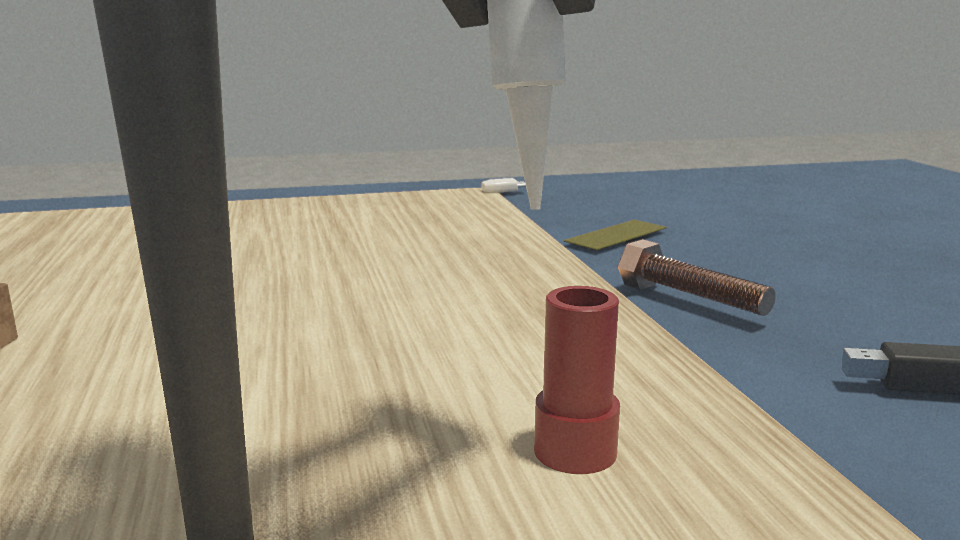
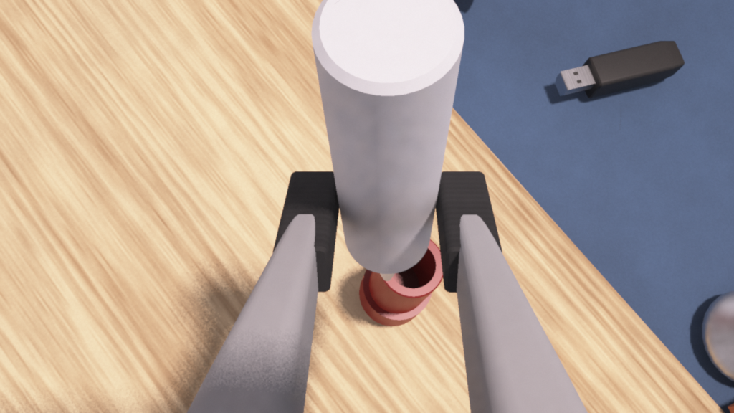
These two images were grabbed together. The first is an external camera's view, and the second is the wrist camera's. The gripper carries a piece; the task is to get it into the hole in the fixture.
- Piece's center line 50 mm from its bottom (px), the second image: [387, 192]
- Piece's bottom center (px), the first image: [535, 209]
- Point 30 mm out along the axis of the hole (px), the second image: [431, 237]
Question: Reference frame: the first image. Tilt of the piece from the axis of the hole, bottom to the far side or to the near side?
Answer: Near side
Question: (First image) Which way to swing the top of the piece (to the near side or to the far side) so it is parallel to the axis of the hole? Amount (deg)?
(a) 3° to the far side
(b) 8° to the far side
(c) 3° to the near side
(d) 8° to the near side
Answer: d
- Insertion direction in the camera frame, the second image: [-0.11, 0.30, 0.95]
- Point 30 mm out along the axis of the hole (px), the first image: [587, 182]
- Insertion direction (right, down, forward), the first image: [0.00, 0.95, 0.32]
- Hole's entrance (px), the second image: [412, 264]
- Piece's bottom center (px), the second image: [387, 276]
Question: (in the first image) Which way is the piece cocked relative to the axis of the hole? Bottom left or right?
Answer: Right
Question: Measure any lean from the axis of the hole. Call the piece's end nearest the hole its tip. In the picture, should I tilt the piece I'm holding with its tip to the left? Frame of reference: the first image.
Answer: Yes
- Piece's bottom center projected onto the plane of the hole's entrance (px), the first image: [533, 301]
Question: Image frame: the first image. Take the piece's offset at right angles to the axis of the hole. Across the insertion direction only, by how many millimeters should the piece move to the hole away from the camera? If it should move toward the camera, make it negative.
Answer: +5 mm
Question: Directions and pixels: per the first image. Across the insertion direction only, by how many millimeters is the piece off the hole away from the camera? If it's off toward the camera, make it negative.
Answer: -5 mm
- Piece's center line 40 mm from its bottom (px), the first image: [526, 40]
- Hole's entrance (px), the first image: [582, 297]
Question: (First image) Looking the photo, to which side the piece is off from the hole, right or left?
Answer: Left
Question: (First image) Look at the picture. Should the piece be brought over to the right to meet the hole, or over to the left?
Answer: right
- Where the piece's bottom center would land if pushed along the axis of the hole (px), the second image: [376, 294]
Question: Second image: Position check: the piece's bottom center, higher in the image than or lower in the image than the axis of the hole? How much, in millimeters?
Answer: Lower, 9 mm
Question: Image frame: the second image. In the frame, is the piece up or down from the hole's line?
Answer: It's down from the line in the frame.
